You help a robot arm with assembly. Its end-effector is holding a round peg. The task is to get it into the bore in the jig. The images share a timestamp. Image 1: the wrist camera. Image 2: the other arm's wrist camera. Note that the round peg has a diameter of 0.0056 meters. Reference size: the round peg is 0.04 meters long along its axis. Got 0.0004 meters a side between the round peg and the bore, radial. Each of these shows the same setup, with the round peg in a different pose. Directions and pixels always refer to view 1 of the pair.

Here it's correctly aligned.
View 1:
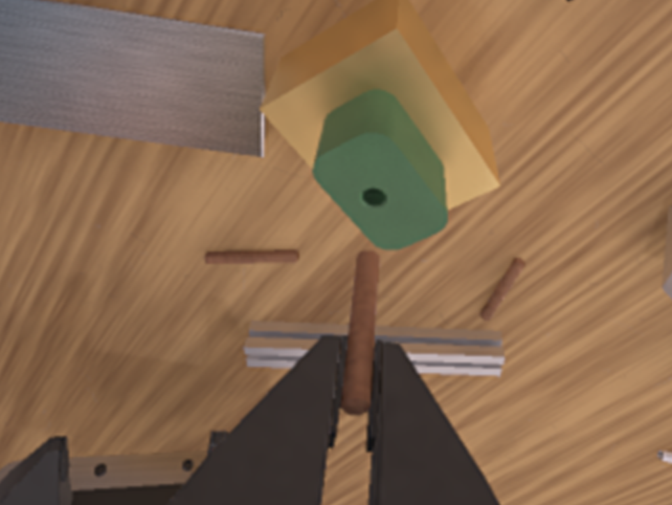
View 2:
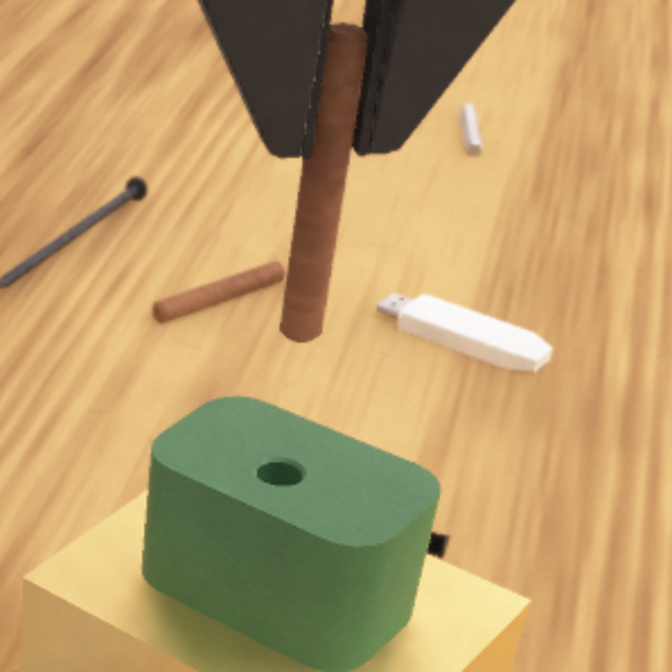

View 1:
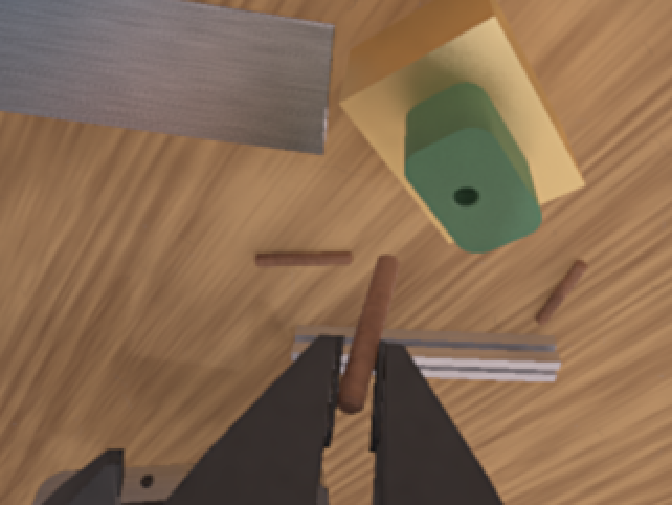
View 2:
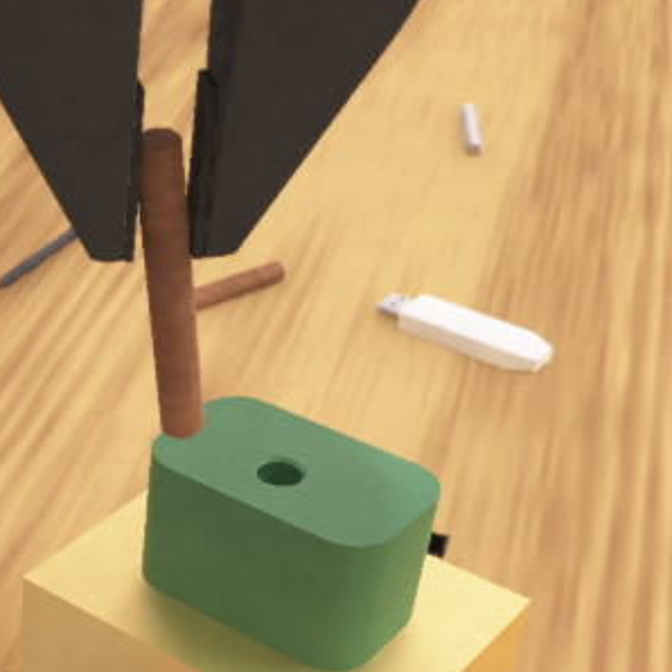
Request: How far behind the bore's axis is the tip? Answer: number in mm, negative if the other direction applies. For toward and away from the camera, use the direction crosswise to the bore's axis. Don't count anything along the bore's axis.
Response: +6.6
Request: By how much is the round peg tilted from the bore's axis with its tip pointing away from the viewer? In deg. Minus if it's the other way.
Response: +3
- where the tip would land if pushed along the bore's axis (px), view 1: (390, 219)
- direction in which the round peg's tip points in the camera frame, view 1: [0.15, -0.57, 0.81]

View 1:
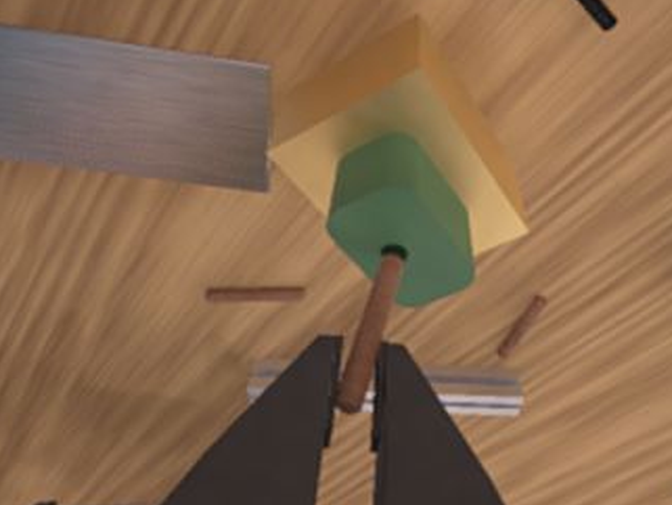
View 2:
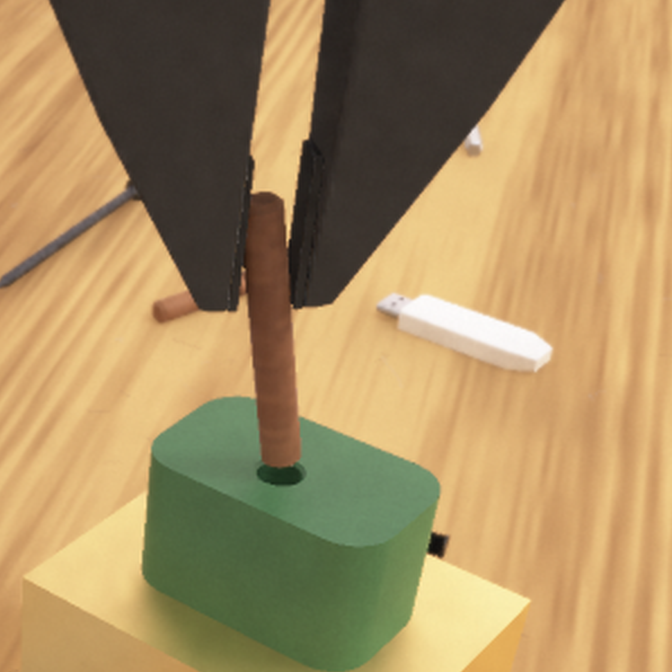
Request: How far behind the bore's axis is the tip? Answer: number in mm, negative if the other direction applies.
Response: +0.1
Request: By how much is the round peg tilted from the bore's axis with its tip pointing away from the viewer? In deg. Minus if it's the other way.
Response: +2
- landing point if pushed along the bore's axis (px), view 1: (393, 255)
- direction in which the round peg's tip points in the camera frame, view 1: [0.19, -0.57, 0.80]

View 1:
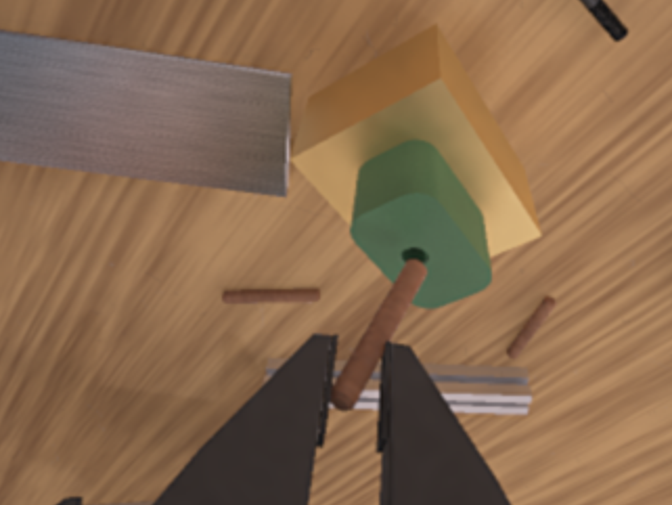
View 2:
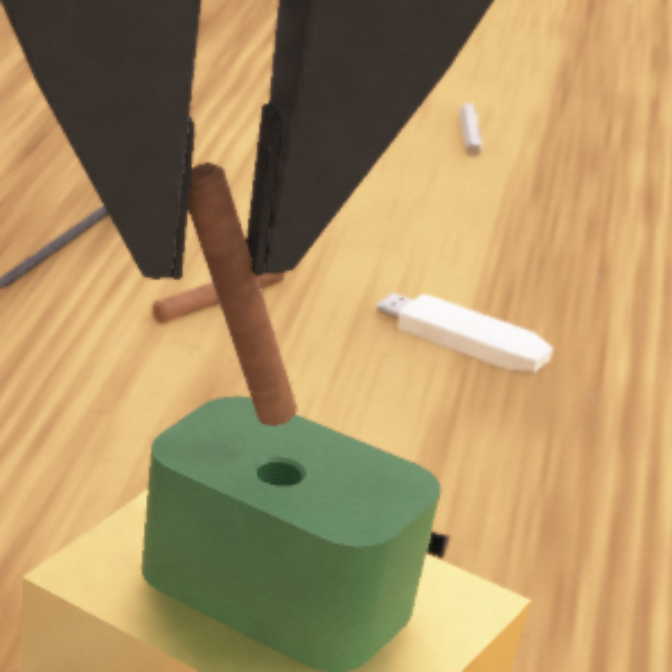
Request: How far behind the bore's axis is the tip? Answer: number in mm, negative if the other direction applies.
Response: -3.8
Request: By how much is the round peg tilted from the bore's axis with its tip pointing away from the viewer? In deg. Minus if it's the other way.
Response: +3
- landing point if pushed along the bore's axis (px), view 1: (417, 247)
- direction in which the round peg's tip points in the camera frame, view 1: [0.37, -0.52, 0.77]
